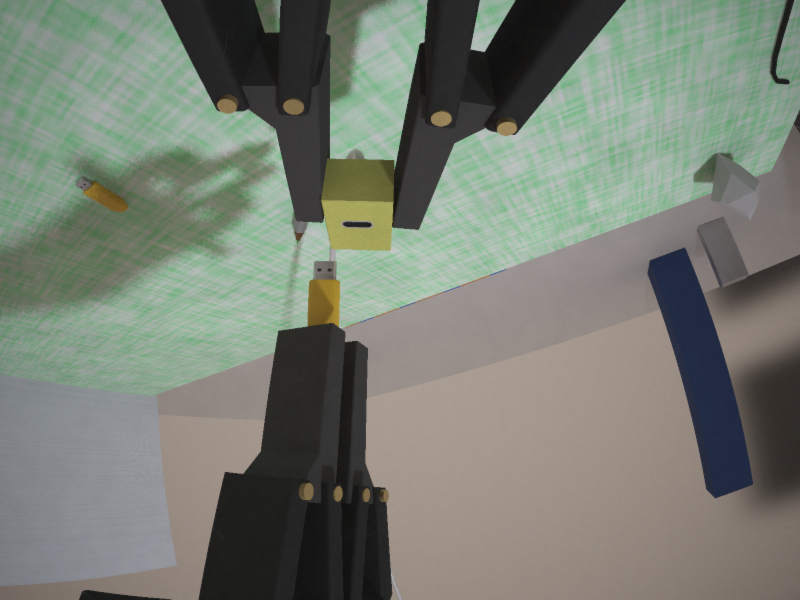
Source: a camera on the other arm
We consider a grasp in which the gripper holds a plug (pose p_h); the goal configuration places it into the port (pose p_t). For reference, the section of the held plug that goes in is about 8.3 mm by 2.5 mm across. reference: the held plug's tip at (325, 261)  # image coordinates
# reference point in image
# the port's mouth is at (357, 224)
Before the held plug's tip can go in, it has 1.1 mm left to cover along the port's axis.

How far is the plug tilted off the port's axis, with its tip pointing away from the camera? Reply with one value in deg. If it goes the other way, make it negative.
-13.1
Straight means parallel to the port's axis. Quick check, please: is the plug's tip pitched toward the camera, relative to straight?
Yes
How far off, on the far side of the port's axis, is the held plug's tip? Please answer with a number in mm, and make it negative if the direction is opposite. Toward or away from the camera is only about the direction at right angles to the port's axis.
25.1
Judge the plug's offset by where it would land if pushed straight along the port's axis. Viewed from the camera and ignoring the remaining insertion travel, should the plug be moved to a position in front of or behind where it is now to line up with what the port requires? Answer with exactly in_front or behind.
in_front
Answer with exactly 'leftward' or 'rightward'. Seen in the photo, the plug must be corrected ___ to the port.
rightward
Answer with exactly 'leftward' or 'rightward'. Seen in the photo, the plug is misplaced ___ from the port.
leftward
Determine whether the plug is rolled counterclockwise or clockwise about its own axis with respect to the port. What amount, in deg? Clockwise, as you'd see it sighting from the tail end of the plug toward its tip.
counterclockwise, 1.6°
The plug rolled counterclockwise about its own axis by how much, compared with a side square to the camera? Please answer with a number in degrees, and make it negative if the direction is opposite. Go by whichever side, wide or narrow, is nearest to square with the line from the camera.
9.7
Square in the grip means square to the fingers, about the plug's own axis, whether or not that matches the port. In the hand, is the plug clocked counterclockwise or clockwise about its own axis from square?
clockwise
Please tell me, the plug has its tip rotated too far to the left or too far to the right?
Too far to the left.
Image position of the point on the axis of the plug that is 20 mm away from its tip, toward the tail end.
(323, 317)
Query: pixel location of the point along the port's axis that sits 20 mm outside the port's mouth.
(353, 284)
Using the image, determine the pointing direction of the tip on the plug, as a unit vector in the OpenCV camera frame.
[0.01, -0.99, 0.15]
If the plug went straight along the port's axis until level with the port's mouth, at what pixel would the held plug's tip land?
(325, 258)
